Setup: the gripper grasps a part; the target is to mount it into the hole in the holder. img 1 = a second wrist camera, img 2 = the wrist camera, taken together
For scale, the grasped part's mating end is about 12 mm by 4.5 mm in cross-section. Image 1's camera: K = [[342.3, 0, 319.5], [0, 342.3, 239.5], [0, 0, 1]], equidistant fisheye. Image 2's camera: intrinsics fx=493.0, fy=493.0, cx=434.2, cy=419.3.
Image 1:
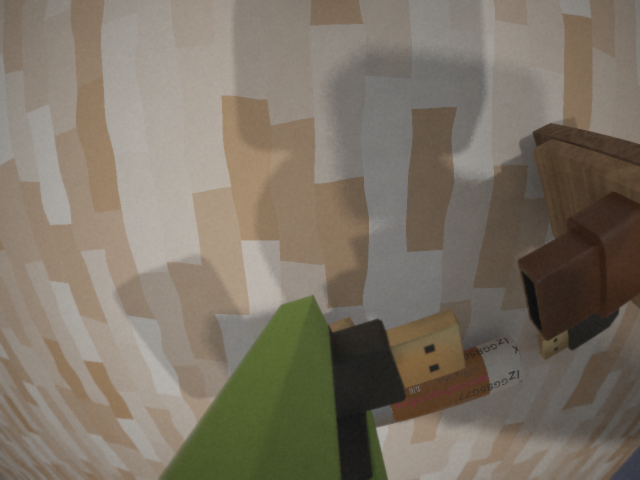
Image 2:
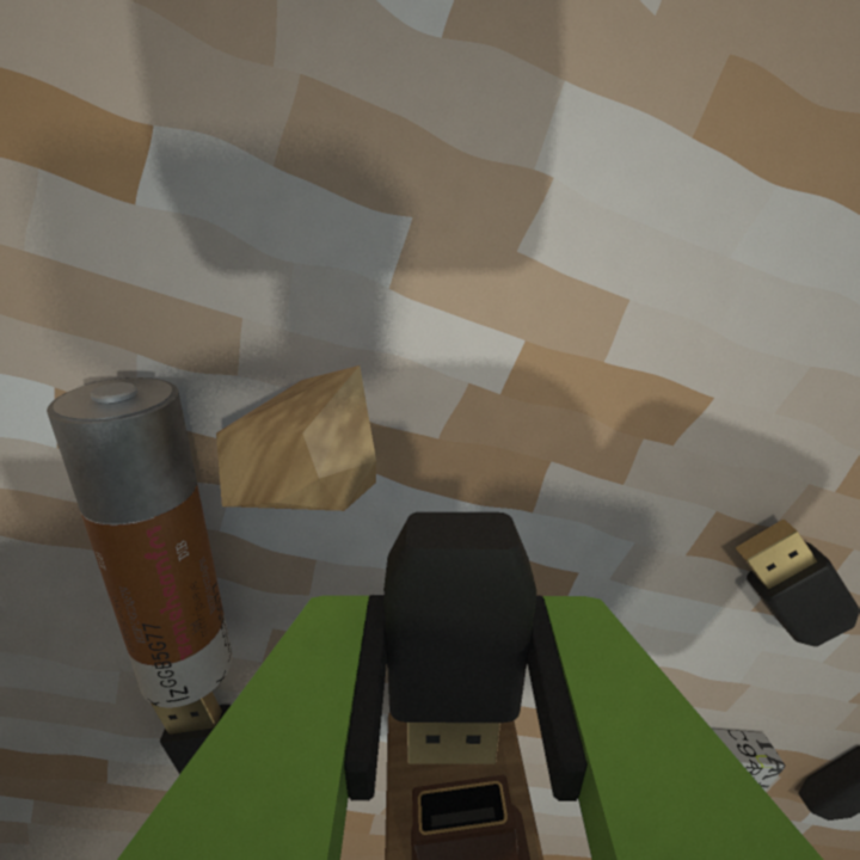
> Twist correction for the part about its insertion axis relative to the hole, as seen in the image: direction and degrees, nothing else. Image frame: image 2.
counterclockwise 3°
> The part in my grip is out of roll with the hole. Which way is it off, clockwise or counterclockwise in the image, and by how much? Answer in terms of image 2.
Clockwise, by 3°.
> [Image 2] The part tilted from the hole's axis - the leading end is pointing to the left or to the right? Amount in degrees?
8° left
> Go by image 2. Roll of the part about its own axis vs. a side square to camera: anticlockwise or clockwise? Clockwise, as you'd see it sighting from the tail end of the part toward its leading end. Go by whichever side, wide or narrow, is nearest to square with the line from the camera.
anticlockwise
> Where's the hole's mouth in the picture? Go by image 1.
[532, 302]
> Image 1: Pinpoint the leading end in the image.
[459, 339]
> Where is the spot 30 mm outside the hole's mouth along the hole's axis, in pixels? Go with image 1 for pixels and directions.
[382, 373]
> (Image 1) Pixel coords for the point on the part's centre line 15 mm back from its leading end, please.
[378, 365]
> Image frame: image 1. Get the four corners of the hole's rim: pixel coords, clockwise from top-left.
[520, 268], [534, 283], [542, 334], [530, 318]
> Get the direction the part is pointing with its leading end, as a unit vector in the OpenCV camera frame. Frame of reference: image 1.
[0.93, -0.32, -0.16]
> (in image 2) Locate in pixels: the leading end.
[451, 747]
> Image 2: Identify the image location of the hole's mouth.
[461, 807]
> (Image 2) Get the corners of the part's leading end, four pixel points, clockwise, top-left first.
[409, 731], [492, 731], [496, 765], [407, 764]
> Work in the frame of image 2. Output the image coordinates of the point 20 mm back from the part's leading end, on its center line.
[455, 649]
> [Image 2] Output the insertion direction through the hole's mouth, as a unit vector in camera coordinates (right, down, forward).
[0.12, 0.89, 0.44]
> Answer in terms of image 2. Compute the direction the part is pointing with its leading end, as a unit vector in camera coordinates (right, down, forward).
[-0.01, 0.90, 0.44]
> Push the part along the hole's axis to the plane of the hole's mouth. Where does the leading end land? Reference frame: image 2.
[461, 805]
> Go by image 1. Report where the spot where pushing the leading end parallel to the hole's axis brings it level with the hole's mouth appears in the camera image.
[532, 301]
